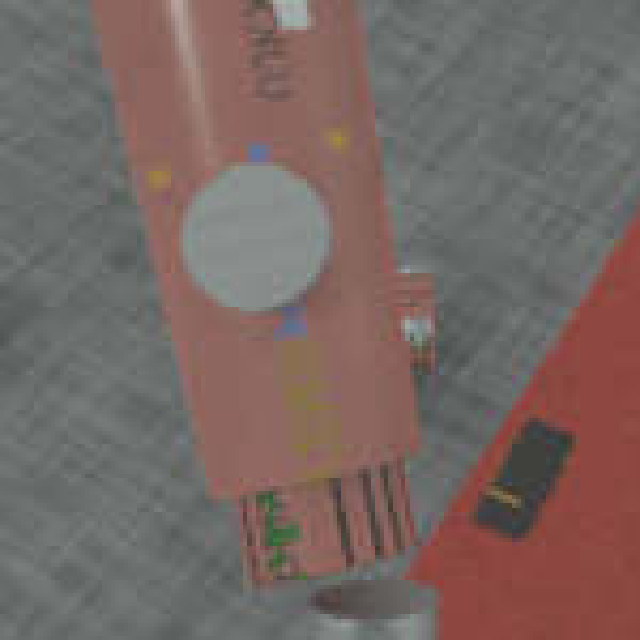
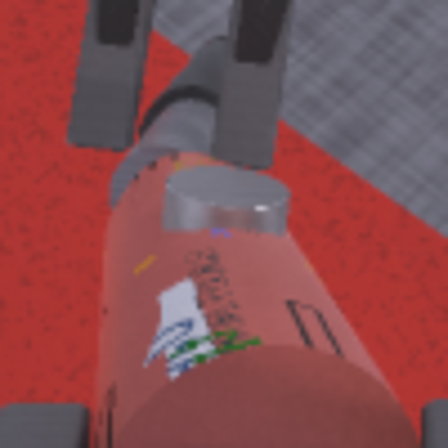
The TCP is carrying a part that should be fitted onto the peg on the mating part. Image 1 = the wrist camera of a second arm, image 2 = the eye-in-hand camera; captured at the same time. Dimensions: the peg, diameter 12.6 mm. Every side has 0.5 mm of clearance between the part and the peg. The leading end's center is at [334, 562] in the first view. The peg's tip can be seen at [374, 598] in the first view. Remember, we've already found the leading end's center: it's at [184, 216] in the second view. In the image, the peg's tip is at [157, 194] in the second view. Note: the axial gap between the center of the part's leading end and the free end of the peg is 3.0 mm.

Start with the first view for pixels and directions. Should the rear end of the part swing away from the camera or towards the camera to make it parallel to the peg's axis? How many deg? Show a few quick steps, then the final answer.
If it were straight, the part would be seen about 74° from end-on
It's seen about 83° from end-on
Its rear end leans 83 - 74 = 9° away from the camera, so its leading end points towards the camera
Answer: 9 degrees towards
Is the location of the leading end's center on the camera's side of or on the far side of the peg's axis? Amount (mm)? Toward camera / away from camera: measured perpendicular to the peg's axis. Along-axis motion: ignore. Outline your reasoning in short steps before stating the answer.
Leading end at [334, 562], peg at [374, 598]
Gap along the axis ≈ 3.0 mm
Pushed straight on, it lands at [334, 593]
Its miss has a component of 6.8 px away from the camera
Scale that way ≈ 3.21 px/mm
Offset = 6.8 / 3.21 = 2.1 mm
Answer: 2.1 mm to the far side
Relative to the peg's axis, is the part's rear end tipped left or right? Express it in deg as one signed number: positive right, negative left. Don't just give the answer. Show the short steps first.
Leading end at [334, 562]
50 mm back along its center line: [240, 70]
If it were straight, that would be at [332, 52]
The difference has a component of 95.3 px left
At about 9.83 px/mm, that's 95.3 / 9.83 = 9.7 mm
Its rear end leans asin(9.7 / 50) = 11° that way, so its leading end points right
Answer: -11
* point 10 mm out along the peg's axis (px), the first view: [374, 492]
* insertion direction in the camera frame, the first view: [0.01, 1.00, -0.08]
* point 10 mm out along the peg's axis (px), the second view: [148, 208]
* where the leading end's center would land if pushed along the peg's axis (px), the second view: [186, 212]
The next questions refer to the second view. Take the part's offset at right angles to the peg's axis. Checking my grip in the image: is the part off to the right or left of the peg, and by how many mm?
Right, 3.8 mm
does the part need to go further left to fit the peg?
yes
